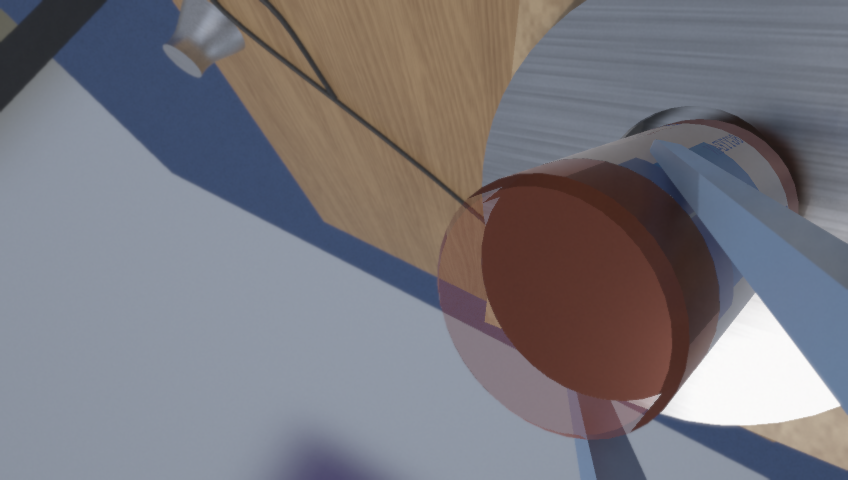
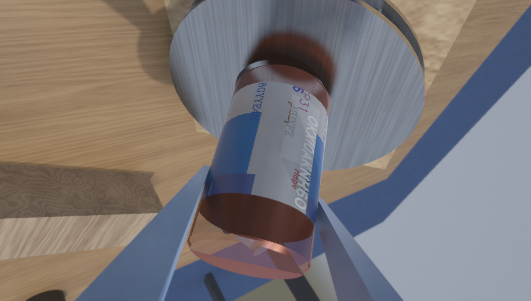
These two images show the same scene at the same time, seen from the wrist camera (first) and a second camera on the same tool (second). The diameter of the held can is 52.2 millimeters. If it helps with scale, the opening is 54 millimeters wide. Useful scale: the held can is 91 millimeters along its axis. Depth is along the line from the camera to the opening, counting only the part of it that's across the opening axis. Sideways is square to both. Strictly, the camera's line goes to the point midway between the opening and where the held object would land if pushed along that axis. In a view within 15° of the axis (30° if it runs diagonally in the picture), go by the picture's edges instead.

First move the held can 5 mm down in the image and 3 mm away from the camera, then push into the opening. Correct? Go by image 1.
Not yet. That move goes the wrong way. Tilt the held can's rear end 3° towards the camera, pivoting on its leading end. Move the held can 5 mm up in the image and 3 mm away from the camera. Then push it straight in.

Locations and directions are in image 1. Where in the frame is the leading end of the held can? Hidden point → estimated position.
(696, 207)

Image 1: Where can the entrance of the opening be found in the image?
(684, 195)

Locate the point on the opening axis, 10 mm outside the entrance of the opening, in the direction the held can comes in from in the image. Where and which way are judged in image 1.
(674, 201)

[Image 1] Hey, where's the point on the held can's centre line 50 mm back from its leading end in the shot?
(627, 253)

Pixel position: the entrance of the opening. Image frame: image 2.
(280, 97)

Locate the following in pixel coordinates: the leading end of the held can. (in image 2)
(282, 97)

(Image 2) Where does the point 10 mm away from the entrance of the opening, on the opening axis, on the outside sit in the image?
(276, 110)

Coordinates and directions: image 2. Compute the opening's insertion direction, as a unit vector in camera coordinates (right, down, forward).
[0.24, -0.80, 0.54]

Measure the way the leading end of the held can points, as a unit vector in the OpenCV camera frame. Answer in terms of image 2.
[0.19, -0.83, 0.53]

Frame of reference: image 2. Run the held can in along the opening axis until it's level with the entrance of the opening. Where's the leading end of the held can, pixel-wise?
(284, 91)

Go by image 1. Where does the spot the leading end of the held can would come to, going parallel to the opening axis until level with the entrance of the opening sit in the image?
(701, 204)

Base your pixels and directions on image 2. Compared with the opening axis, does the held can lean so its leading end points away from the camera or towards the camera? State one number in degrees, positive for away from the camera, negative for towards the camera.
-1

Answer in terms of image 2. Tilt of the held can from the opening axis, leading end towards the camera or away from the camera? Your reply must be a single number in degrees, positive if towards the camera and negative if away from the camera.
1
